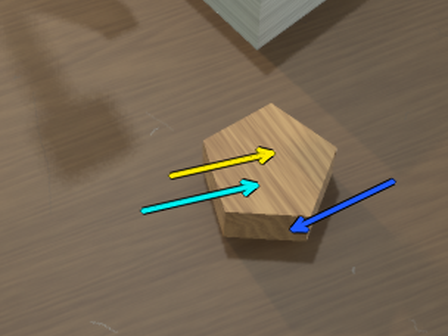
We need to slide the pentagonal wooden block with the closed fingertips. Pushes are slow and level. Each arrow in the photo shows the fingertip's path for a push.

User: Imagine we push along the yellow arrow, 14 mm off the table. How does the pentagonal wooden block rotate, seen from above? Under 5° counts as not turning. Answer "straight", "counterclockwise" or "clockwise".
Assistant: clockwise
